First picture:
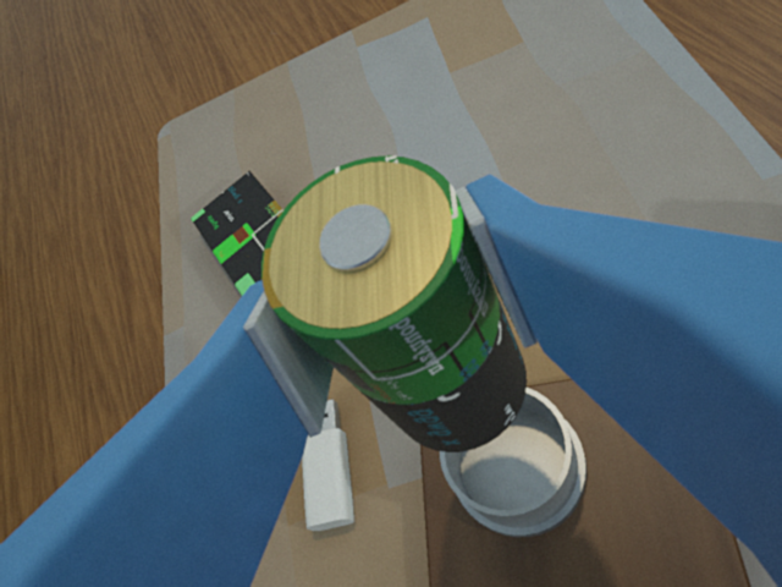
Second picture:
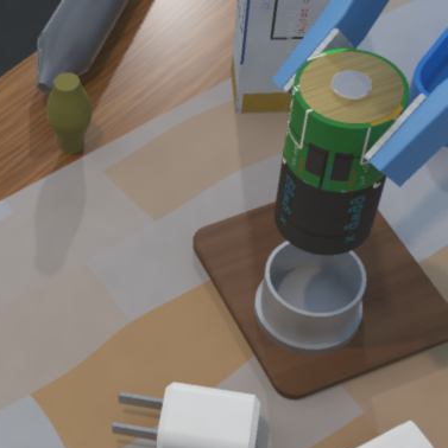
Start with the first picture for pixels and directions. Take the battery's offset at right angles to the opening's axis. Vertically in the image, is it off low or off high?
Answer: High
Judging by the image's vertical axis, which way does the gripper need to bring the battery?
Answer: Down
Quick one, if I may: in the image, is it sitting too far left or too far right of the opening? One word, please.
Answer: left
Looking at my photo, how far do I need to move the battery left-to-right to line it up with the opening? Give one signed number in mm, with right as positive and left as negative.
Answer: +2.8 mm
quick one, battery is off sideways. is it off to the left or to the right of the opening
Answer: to the left
